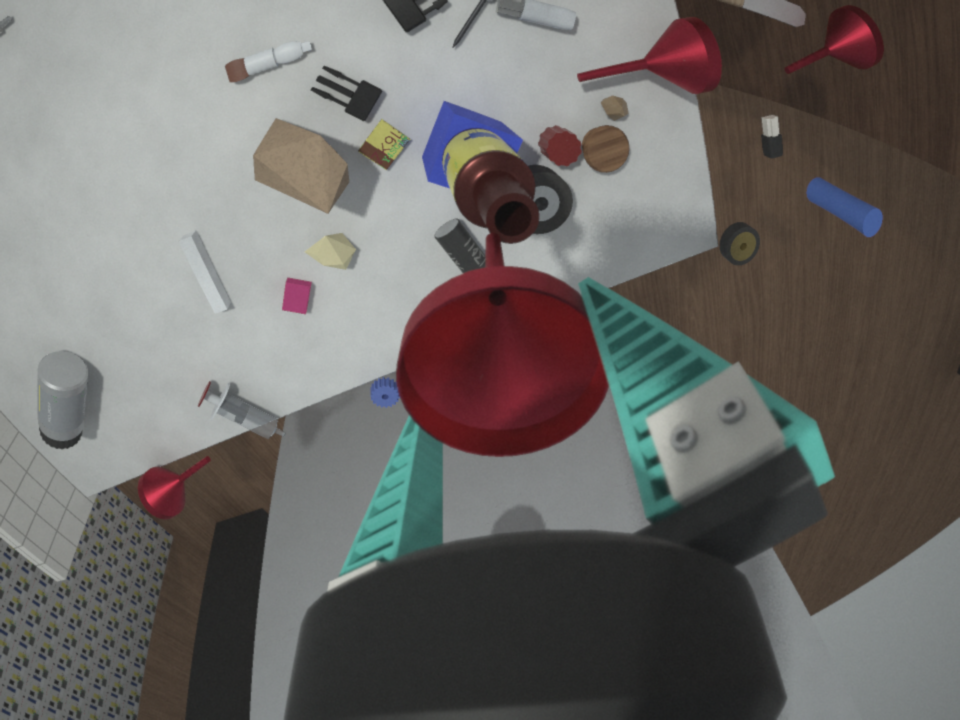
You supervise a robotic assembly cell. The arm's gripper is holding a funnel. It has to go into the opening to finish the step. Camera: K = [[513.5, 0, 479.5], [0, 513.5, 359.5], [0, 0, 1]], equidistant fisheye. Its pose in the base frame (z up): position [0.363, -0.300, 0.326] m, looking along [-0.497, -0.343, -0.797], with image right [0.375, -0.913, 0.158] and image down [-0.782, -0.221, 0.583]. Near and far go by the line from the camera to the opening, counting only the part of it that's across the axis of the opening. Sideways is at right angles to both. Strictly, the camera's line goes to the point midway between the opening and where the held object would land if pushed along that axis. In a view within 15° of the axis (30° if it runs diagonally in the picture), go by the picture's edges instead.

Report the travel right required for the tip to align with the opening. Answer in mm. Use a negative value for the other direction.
10.7
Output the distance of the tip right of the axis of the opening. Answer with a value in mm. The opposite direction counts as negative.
-10.7
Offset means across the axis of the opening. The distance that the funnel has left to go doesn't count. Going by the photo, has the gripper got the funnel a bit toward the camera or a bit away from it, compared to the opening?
A bit away from the camera, 3.5 mm.
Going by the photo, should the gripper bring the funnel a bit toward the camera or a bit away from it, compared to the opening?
A bit toward the camera, 3.5 mm.
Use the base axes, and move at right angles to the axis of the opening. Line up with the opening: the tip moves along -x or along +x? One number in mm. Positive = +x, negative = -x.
10.4
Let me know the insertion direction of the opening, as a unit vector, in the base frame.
[0.00, 0.00, -1.00]
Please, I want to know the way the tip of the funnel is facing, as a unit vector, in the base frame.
[0.06, -0.14, -0.99]
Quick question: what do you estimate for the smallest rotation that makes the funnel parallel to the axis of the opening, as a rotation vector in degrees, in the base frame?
[8, 3, 0]
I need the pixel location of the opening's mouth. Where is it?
[512, 218]
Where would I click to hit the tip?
[492, 239]
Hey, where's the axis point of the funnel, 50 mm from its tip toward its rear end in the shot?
[498, 303]
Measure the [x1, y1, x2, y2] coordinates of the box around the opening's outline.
[494, 201, 531, 236]
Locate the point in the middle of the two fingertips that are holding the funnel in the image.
[505, 348]
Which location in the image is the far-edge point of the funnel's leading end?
[496, 245]
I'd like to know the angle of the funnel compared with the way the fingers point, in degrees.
0 degrees
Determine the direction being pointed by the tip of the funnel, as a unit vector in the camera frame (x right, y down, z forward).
[-0.01, -0.59, 0.81]
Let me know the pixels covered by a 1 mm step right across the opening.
2.6
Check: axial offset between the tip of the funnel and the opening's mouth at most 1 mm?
Yes
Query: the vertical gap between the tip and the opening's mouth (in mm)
0.6 mm
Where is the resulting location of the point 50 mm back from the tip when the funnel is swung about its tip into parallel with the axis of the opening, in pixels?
[522, 302]
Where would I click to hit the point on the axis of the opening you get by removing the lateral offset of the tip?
[513, 219]
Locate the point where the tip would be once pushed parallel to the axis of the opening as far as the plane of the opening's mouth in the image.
[492, 238]
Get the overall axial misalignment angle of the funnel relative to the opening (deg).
8 degrees
